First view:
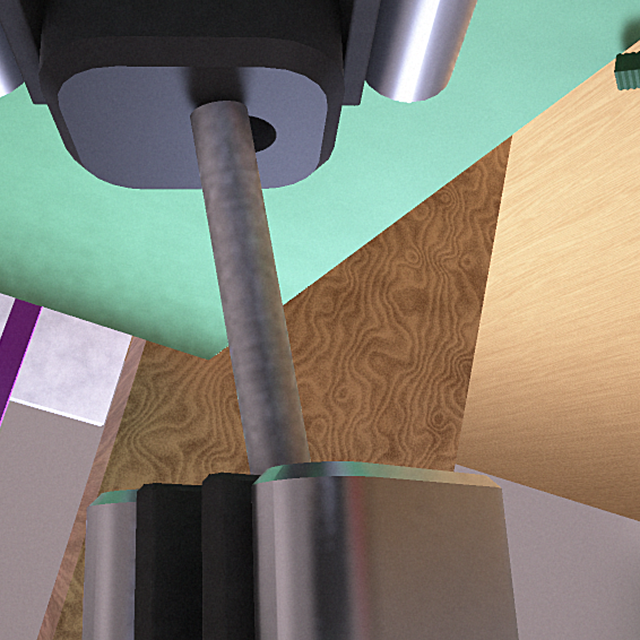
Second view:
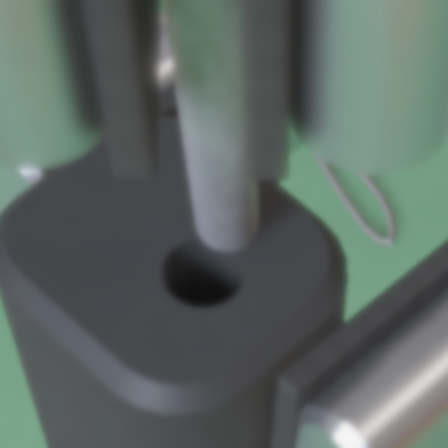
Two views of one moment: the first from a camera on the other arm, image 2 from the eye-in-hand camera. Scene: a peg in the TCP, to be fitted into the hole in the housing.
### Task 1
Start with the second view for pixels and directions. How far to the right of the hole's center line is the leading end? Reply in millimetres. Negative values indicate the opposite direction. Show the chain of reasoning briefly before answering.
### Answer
Leading end at (227, 222), hole at (202, 272)
Gap along the axis ≈ 0.6 mm
Pushed straight in, it lands at (227, 227)
Its miss has a component of 27.4 px to the right
Scale that way ≈ 13.42 px/mm
Offset = 27.4 / 13.42 = 2.0 mm
Final answer: 2.0
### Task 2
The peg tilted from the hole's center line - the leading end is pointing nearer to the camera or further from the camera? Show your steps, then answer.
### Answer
Leading end at (227, 222)
20 mm back along its center line: (214, 84)
If it were straight, that would be at (218, 21)
The difference has a component of 56.8 px nearer to the camera
At about 12.61 px/mm, that's 56.8 / 12.61 = 4.5 mm
Its rear end leans asin(4.5 / 20) = 13° that way, so its leading end points further from the camera
Final answer: Further
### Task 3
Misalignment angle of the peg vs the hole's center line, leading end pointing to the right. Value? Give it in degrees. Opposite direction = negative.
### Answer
1
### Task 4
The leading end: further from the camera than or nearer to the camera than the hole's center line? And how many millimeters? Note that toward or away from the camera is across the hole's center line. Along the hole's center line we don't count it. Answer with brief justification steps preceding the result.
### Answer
The second view: leading end at (227, 222), hole at (202, 272)
The first view: leading end at (218, 113), hole at (240, 135)
Let g be the gap along the axis, d the offset away from the second view's camera, and s the offset to the right in the second view
s ≈ 2.0 mm
In the second view it looks 3.6 mm out along the axis: 0.58 g + 0.82 d - 0.01 s = 3.6
In the first view it looks -1.7 mm out along the axis: 0.85 g - 0.35 d - 0.39 s = -1.7
Solving: g = 0.6 mm, d = 4.0 mm
Final answer: 4.0 mm further
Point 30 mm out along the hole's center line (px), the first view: (246, 493)
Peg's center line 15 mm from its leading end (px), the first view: (250, 296)
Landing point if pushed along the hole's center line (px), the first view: (218, 107)
